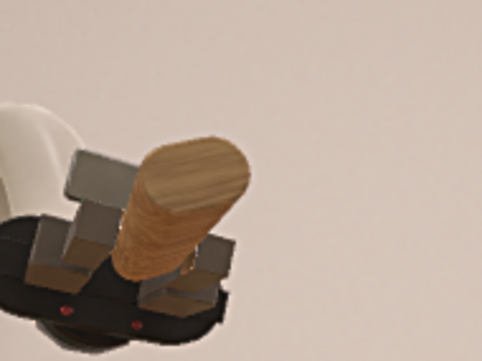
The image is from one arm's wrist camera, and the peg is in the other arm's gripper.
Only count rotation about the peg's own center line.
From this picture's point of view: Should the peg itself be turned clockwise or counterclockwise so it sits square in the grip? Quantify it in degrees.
Clockwise, 31°

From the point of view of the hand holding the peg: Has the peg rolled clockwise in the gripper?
Yes

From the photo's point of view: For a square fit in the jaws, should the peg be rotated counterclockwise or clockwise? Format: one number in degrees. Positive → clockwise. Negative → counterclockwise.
31

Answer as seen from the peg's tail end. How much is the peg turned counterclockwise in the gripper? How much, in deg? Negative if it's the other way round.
-31

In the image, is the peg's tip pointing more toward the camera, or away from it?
Toward
